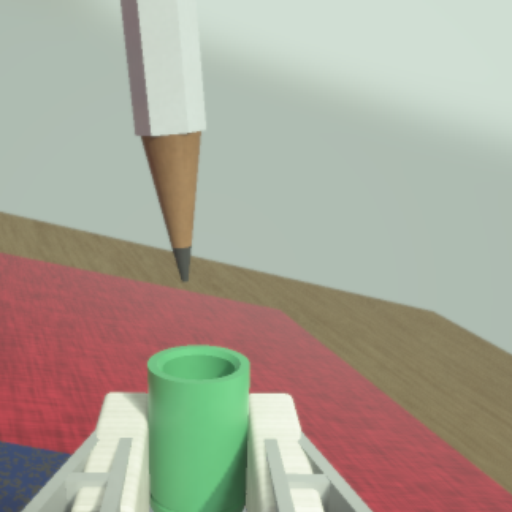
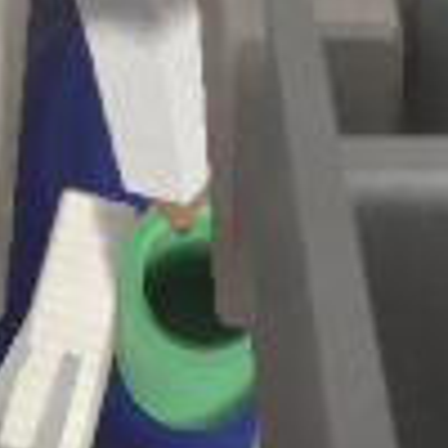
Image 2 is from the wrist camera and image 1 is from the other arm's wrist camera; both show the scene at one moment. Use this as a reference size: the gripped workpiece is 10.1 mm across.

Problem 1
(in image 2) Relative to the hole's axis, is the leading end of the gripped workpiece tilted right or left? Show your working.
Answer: Leading end at (184,230)
30 mm back along its center line: (161,105)
If it were straight, that would be at (197,107)
The difference has a component of 36.0 px left
At about 13.0 px/mm, that's 36.0 / 13.0 = 2.8 mm
Its rear end leans asin(2.8 / 30) = 5° that way, so its leading end points right
Answer: Right
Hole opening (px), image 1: (198,363)
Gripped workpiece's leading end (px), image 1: (184,281)
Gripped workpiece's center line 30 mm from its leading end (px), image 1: (165,72)
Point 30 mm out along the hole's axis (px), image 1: (199,170)
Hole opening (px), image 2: (203,276)
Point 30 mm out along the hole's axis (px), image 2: (218,168)
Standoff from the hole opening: 13.5 mm
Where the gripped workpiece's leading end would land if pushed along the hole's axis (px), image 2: (180,275)
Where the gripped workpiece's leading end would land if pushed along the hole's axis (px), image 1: (184,364)

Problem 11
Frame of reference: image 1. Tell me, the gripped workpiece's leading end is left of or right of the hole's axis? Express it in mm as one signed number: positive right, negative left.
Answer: -2.2

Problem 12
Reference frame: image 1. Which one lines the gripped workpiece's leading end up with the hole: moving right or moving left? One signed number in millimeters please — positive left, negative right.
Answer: -2.2
